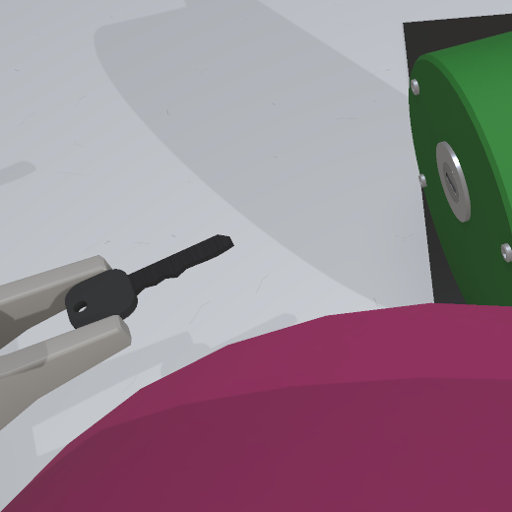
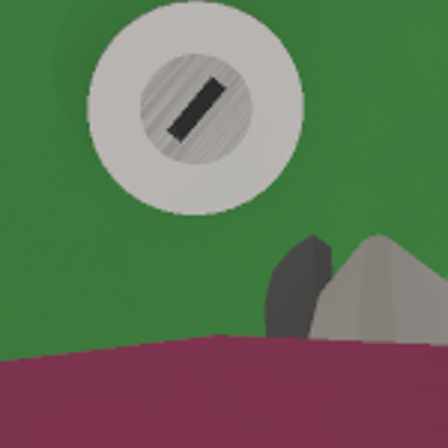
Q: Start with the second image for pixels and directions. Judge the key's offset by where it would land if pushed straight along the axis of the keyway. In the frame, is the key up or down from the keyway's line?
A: It's down from the line in the frame.

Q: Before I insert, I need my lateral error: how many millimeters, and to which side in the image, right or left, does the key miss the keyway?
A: 3 mm, right

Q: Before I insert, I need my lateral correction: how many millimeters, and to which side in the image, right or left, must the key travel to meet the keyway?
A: 3 mm, left

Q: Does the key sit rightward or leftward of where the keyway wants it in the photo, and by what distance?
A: Rightward, 3 mm

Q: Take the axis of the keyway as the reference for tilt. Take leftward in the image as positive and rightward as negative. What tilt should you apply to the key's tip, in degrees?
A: 7°

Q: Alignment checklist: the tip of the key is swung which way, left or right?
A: right

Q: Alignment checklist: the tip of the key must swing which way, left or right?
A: left

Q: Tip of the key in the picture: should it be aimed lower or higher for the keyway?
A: lower
